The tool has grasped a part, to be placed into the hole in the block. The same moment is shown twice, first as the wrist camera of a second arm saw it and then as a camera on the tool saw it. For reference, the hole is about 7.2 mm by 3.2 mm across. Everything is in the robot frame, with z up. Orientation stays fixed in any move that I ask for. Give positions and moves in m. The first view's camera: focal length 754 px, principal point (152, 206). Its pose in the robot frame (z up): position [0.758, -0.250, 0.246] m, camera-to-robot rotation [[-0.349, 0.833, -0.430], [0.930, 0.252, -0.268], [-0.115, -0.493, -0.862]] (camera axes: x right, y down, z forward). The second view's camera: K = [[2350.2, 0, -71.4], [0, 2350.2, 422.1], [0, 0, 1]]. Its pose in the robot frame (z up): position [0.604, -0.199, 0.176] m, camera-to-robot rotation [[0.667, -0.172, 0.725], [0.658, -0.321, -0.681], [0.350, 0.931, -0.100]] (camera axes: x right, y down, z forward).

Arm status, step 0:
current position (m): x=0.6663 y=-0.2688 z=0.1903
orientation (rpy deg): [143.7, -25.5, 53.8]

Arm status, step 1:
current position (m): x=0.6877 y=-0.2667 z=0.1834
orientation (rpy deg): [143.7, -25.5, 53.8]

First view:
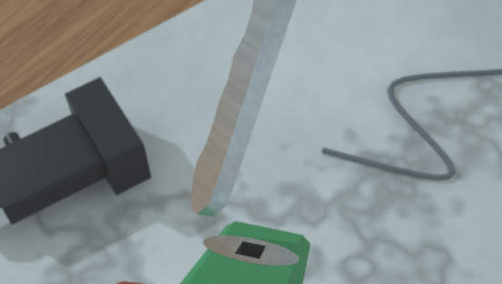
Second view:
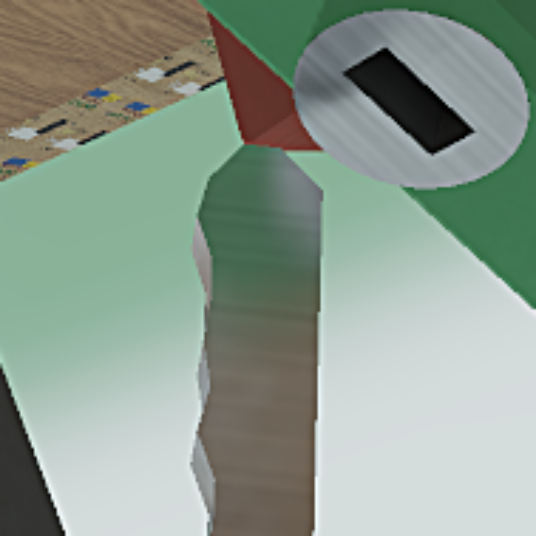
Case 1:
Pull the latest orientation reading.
[143.7, -25.5, 53.8]
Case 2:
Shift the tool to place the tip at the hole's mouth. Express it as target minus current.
x=0.0036 y=0.0079 z=0.0002
